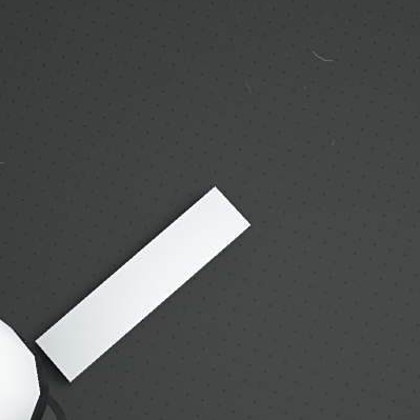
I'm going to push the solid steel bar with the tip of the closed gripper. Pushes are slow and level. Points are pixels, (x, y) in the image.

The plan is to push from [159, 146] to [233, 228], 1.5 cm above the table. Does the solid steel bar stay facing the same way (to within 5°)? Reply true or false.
false
